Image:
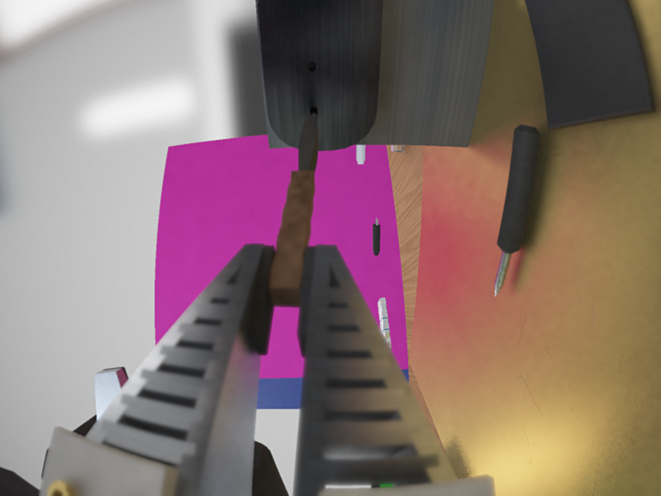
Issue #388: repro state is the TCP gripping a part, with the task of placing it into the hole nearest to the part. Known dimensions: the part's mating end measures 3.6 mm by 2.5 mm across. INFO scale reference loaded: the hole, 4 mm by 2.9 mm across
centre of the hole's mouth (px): x=313, y=111
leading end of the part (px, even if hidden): x=314, y=115
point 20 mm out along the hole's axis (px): x=314, y=131
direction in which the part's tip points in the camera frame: [0.02, -0.72, 0.69]
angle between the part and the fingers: 0°
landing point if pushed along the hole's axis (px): x=314, y=115
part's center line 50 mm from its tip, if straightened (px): x=319, y=183

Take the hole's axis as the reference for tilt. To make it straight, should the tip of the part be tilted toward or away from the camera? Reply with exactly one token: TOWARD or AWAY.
AWAY

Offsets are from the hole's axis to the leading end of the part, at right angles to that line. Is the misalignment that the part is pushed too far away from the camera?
Yes

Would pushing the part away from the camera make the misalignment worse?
Yes

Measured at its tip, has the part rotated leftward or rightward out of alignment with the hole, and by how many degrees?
Rightward, 5°
